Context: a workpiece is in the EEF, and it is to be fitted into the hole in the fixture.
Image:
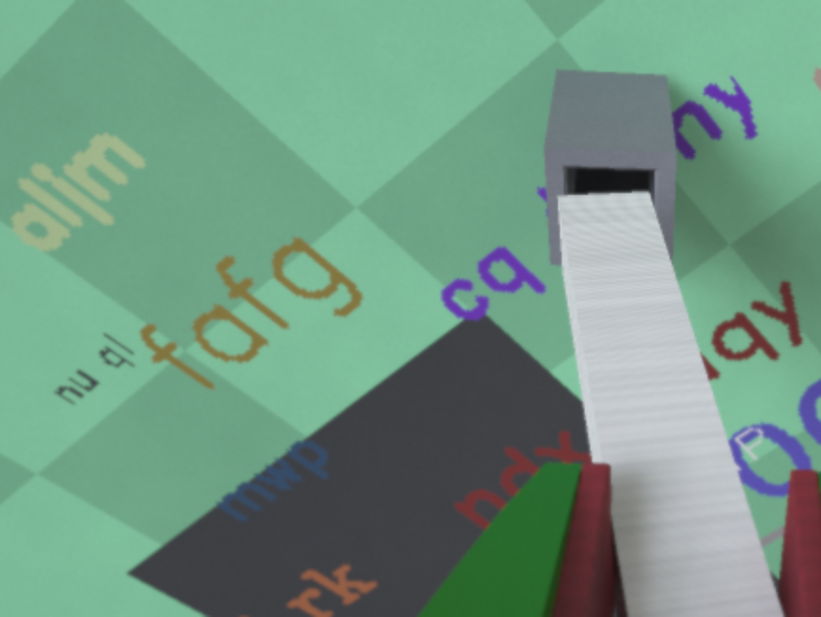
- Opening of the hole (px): (611, 210)
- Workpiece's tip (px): (604, 232)
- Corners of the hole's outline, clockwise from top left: (566, 168), (655, 171), (653, 249), (569, 248)
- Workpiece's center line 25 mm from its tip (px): (630, 344)
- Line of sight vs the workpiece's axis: 31°
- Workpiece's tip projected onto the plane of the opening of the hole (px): (605, 197)
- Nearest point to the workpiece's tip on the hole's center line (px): (610, 246)

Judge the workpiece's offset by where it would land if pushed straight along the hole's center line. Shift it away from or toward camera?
Away

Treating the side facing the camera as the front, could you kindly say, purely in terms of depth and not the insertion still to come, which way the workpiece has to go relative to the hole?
Toward the back

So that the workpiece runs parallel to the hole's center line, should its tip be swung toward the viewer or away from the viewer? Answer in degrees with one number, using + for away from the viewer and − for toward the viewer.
3

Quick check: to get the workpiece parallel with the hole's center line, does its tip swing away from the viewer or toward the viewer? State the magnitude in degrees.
Away, 3°

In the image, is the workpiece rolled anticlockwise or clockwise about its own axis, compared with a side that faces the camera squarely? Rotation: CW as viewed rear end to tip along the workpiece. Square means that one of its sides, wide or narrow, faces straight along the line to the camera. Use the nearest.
Clockwise

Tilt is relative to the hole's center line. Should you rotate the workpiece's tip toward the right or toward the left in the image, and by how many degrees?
Toward the right, 7°

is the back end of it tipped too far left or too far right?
right
